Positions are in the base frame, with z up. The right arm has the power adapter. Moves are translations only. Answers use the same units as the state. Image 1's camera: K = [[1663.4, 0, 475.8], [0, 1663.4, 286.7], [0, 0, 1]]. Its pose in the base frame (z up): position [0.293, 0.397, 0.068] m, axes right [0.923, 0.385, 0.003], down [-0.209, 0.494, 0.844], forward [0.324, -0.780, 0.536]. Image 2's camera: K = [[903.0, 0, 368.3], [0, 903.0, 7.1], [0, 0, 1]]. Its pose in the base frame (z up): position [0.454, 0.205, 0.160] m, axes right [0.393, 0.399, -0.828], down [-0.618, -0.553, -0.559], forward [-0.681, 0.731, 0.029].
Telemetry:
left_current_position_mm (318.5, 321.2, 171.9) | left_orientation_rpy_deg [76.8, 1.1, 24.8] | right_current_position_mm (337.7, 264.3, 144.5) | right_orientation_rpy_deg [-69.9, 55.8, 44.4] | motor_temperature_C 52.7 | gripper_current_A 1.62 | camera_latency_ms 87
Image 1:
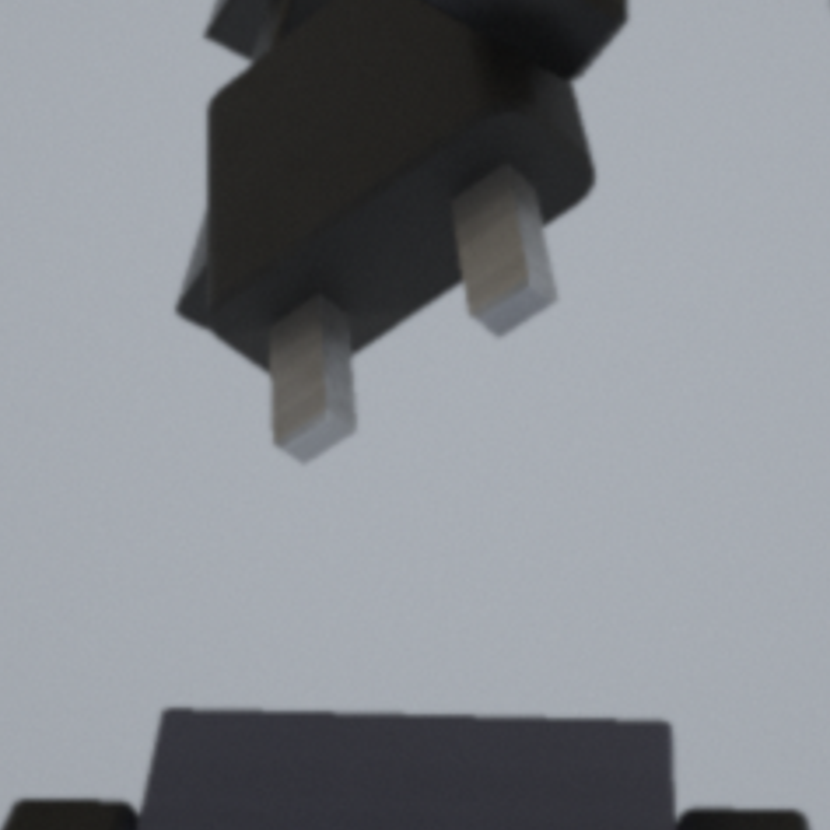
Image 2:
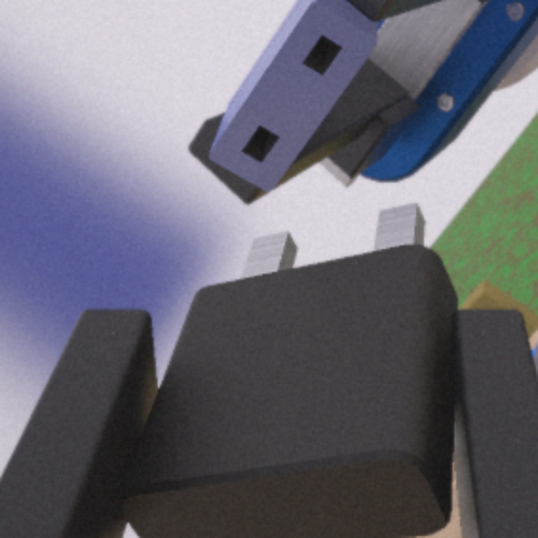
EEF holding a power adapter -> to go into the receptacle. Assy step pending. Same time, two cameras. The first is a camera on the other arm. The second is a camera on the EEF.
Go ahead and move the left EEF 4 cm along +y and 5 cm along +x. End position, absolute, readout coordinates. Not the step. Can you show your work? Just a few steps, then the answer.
Now at (318.5, 321.2, 171.9)
Move by (50.0, 40.0, 0.0)
x: 318.5 + 50.0 = 368.5
y: 321.2 + 40.0 = 361.2
z: 171.9 + 0.0 = 171.9
Answer: (368.5, 361.2, 171.9)

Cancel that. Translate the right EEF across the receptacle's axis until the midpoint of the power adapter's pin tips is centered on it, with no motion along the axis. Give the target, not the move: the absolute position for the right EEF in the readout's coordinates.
(340.9, 262.9, 157.7)

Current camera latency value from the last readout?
87 ms
